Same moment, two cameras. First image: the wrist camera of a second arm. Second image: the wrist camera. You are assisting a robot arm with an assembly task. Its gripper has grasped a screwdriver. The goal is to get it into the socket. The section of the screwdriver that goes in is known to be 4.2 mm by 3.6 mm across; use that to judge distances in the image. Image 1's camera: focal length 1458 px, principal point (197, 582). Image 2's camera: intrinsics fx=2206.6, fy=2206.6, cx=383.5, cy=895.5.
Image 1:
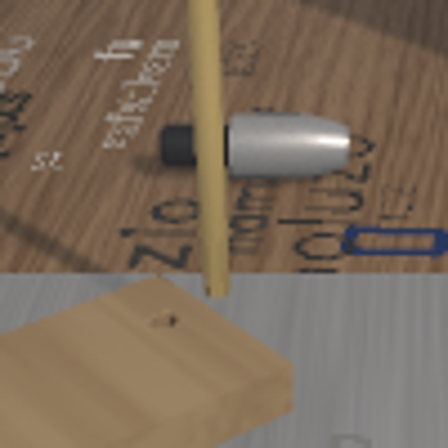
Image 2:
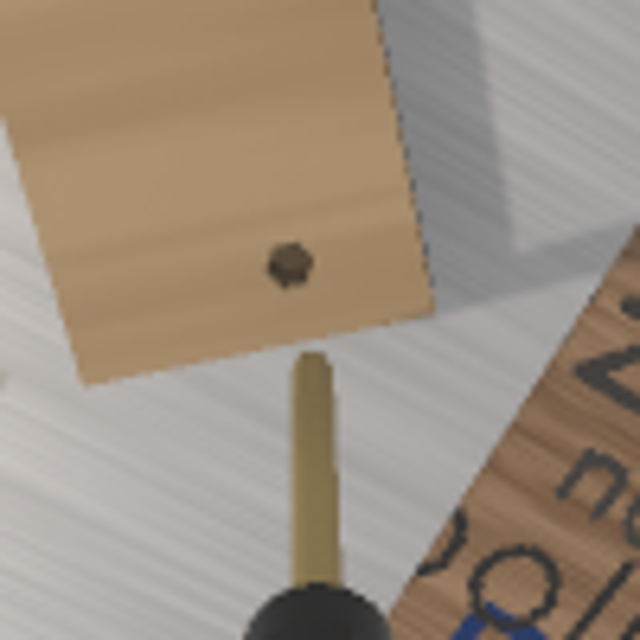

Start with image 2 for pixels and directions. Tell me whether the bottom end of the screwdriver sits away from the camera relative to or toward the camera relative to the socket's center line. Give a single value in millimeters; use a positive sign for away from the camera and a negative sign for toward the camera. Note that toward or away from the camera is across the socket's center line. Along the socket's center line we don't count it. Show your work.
Image 2: leading end at (312, 368), socket at (291, 266)
Image 1: leading end at (217, 293), socket at (162, 319)
Let g be the gap along the axis, d the offset away from image 2's camera, and s the offset to the right in image 2
s ≈ 2.2 mm
In image 2 it looks 9.6 mm out along the axis: 0.34 g + 0.94 d - 0.01 s = 9.6
In image 1 it looks 3.3 mm out along the axis: 0.86 g + 0.15 d + 0.48 s = 3.3
Solving: g = 0.9 mm, d = 9.9 mm
Final answer: 9.9
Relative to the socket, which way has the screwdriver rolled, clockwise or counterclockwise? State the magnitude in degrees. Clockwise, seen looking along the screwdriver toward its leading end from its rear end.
Unclear from this view: probably between 25° clockwise and 11° counterclockwise. A closer look or another angle would help.
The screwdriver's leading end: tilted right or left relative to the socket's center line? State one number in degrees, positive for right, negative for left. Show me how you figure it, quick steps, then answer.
Leading end at (312, 368)
50 mm back along its center line: (317, 617)
If it were straight, that would be at (310, 609)
The difference has a component of 7.4 px right
At about 12.35 px/mm, that's 7.4 / 12.35 = 0.6 mm
Its rear end leans asin(0.6 / 50) = 1° that way, so its leading end points left
Final answer: -1
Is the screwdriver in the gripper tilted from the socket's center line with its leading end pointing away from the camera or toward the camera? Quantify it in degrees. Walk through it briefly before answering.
If it were straight, the screwdriver would be seen about 22° from end-on
It's seen about 23° from end-on
Its rear end leans 23 - 22 = 1° away from the camera, so its leading end points toward the camera
Final answer: 1° toward
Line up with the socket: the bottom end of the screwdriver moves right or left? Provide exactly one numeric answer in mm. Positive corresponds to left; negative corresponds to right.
2.2
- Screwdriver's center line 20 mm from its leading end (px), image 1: (211, 173)
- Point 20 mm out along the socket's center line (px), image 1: (152, 199)
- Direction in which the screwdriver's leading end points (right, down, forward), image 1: [0.05, 0.77, 0.64]
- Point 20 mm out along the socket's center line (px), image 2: (289, 345)
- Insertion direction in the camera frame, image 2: [-0.02, -0.58, 0.81]
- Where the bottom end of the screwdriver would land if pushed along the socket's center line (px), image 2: (312, 364)
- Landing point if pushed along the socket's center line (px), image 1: (217, 298)
